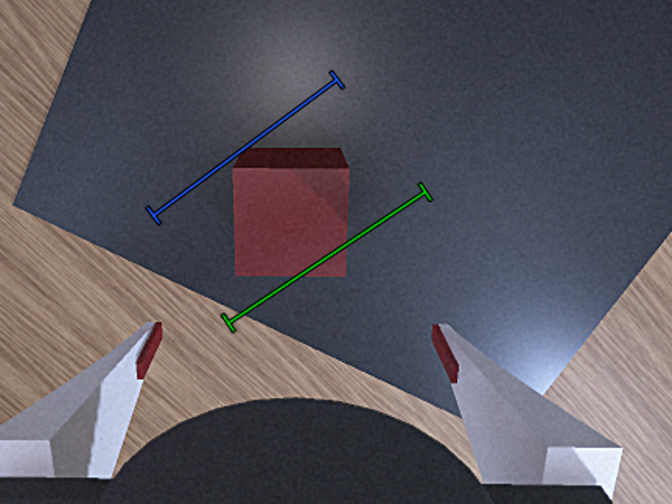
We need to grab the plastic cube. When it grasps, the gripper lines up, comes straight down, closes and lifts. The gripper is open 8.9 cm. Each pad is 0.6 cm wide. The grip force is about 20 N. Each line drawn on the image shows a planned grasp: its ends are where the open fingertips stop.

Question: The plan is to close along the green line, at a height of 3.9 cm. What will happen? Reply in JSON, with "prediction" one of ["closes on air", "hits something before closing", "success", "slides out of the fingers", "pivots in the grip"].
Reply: {"prediction": "slides out of the fingers"}
